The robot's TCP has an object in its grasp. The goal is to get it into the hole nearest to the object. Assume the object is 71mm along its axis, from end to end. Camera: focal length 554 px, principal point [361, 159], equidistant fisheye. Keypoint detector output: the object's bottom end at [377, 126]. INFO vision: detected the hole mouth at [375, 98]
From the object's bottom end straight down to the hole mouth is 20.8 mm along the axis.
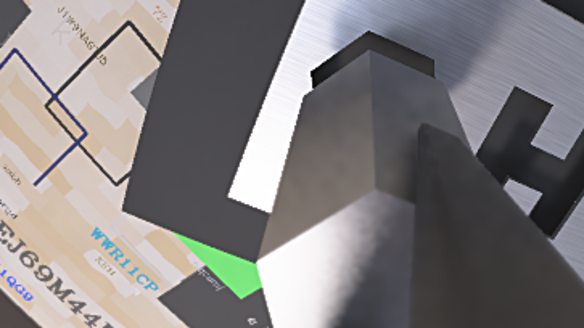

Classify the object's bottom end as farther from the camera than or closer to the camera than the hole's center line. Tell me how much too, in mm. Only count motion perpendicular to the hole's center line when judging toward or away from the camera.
0.0 mm

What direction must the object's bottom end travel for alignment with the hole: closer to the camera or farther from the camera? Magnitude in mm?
0.0 mm

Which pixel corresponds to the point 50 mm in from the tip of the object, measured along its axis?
[383, 233]

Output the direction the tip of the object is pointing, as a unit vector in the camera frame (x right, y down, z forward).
[0.00, -0.44, 0.90]

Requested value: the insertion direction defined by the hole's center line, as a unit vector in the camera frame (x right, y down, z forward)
[0.00, -0.44, 0.90]

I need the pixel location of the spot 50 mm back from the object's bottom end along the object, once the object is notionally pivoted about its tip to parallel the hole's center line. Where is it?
[383, 233]

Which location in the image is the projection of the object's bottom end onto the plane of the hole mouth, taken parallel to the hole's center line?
[375, 99]

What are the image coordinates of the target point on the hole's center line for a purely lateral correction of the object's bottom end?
[377, 126]

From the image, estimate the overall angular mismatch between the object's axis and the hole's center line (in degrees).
0°
